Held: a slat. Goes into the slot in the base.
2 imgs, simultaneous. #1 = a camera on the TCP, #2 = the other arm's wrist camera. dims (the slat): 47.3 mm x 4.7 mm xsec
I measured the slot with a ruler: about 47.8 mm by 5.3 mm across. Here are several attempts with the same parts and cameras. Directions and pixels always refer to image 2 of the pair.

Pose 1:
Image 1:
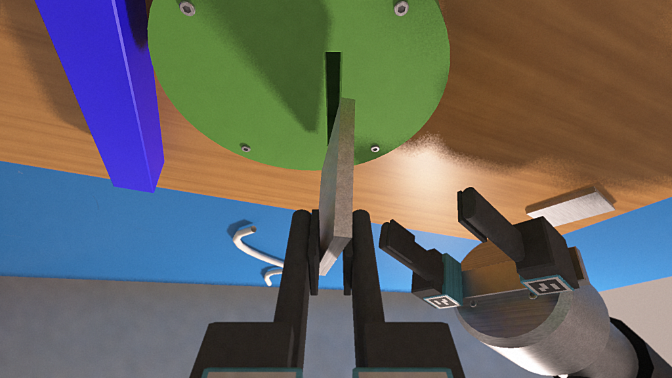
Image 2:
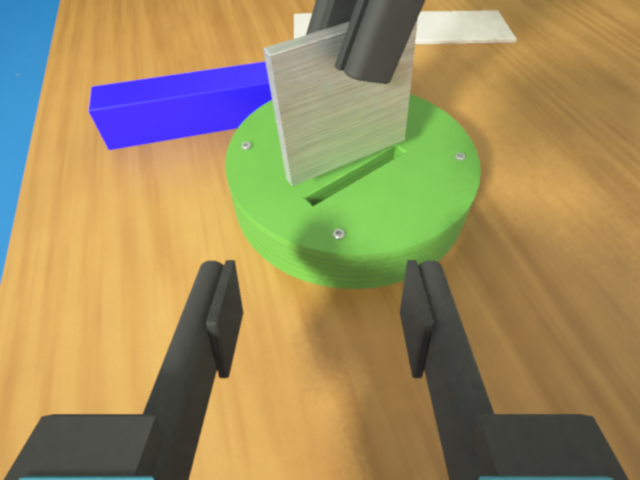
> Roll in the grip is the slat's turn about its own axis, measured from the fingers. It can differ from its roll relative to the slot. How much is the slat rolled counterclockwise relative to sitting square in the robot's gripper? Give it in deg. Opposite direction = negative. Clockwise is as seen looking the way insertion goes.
-10
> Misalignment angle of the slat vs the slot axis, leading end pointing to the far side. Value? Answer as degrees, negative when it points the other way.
-1
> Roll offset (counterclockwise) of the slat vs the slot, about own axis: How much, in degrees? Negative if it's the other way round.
-10
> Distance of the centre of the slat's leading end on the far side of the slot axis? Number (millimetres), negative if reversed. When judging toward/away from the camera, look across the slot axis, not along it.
-5
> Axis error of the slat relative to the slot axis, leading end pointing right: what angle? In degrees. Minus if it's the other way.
+3
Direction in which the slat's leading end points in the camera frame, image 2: [0.06, 0.63, 0.77]

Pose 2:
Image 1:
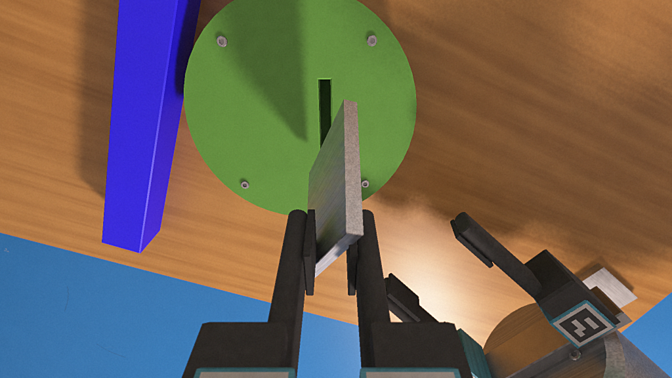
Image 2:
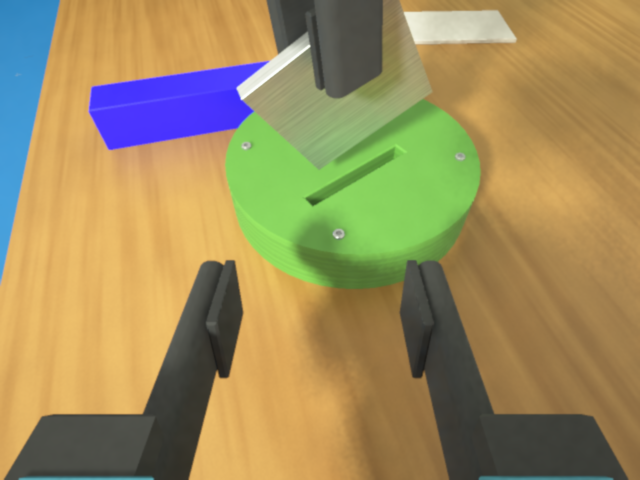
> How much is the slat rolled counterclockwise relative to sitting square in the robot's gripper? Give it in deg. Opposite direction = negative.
-18
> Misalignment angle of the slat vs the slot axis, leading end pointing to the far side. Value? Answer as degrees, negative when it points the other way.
+24
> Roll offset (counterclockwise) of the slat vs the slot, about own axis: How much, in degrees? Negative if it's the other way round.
-18
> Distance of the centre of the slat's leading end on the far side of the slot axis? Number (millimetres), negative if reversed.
+1
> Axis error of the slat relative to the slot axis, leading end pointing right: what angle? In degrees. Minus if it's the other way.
+23
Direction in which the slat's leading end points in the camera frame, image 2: [0.42, 0.27, 0.86]

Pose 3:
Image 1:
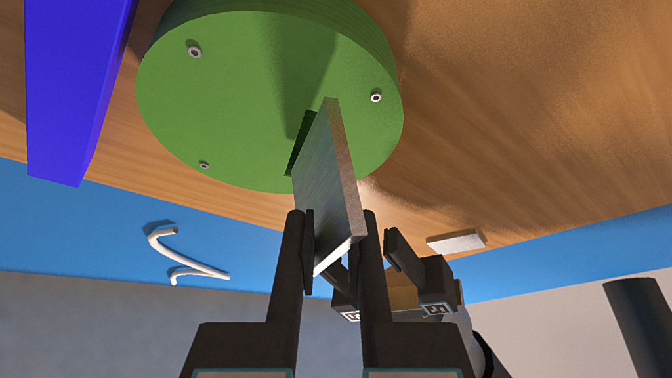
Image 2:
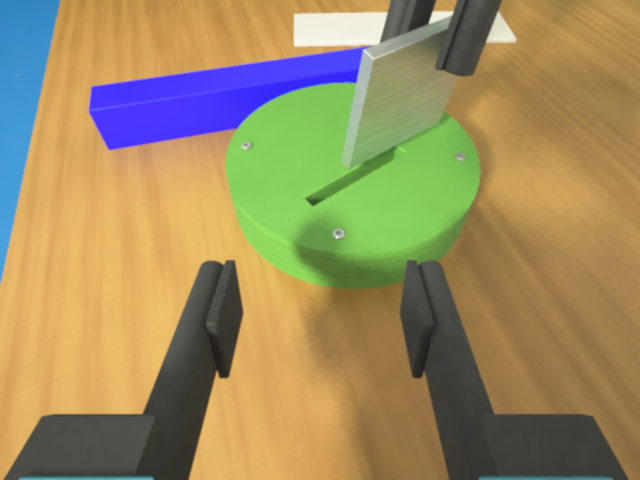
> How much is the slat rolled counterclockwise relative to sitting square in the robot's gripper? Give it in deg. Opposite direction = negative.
-21
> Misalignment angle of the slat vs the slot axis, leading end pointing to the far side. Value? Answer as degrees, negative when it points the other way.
+7
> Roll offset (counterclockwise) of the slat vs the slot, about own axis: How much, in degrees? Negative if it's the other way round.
-2
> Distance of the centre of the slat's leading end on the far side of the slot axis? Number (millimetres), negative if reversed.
+12
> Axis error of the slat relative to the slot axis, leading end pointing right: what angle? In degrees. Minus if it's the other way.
-7
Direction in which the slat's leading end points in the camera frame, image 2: [-0.10, 0.51, 0.86]

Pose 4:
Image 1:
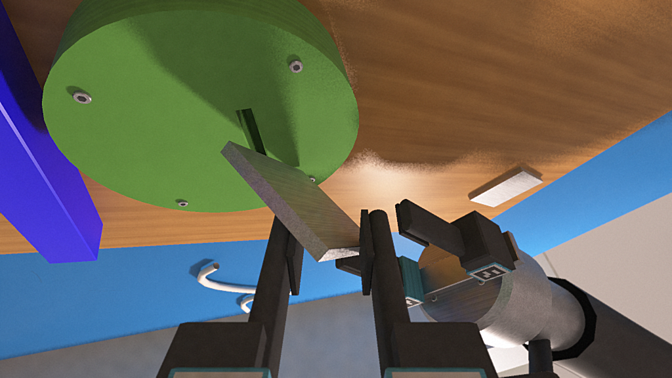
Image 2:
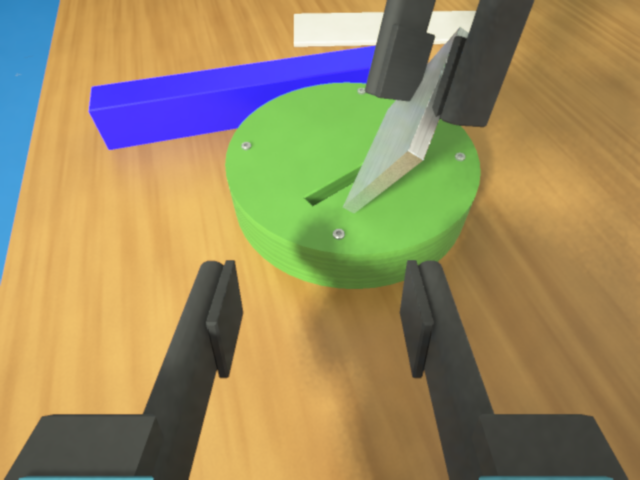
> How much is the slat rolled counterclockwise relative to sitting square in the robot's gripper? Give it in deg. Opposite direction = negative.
+31
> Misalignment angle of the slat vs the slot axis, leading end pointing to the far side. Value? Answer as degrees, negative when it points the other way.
+21
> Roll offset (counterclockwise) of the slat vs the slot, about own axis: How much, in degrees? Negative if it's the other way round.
+31
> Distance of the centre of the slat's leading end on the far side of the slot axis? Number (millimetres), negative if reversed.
0
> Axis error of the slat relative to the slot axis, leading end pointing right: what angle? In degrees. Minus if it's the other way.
-21
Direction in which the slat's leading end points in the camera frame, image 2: [-0.32, 0.24, 0.92]
